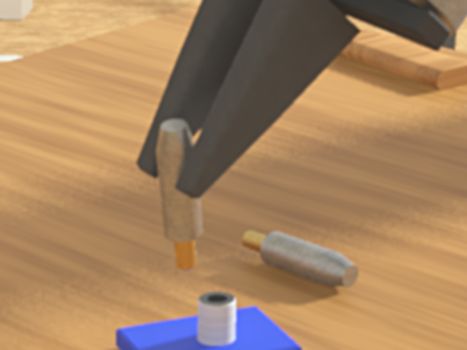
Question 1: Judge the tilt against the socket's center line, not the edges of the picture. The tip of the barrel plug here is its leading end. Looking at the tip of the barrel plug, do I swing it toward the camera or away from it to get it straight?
Toward
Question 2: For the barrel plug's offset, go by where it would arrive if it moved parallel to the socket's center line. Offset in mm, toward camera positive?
6.0 mm
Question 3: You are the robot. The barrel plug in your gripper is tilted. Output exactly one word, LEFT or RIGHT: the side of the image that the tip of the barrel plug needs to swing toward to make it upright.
LEFT
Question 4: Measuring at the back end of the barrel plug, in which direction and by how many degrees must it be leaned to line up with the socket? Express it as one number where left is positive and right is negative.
-5°
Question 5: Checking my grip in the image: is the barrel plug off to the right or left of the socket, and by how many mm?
Left, 8.4 mm
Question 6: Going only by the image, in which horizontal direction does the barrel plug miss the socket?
Leftward
